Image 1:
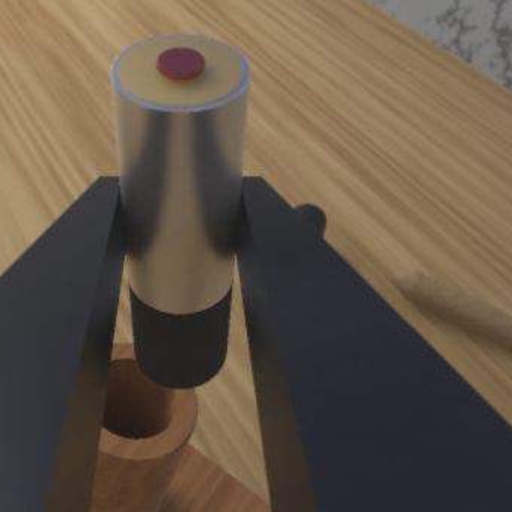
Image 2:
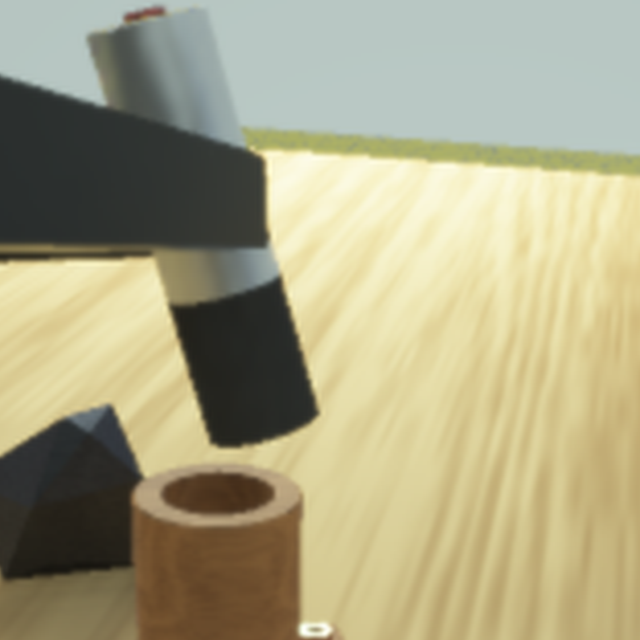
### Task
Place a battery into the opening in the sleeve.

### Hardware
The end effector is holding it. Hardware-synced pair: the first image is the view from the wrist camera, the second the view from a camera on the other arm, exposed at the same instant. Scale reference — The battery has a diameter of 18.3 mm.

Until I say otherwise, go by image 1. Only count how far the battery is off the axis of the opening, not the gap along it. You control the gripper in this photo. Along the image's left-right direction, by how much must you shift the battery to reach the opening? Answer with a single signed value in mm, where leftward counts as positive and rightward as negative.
+6 mm
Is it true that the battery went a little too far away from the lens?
Yes
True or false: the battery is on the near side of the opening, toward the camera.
False
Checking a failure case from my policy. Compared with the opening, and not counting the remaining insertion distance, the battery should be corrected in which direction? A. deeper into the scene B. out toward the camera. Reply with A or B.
B
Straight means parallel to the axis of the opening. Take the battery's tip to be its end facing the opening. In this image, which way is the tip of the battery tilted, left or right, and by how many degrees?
Right, 12 degrees
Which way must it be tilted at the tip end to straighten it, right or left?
left
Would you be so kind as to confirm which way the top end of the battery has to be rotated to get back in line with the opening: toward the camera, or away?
Away
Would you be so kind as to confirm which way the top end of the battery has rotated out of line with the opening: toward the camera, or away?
Toward
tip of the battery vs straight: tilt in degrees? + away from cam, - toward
+11°
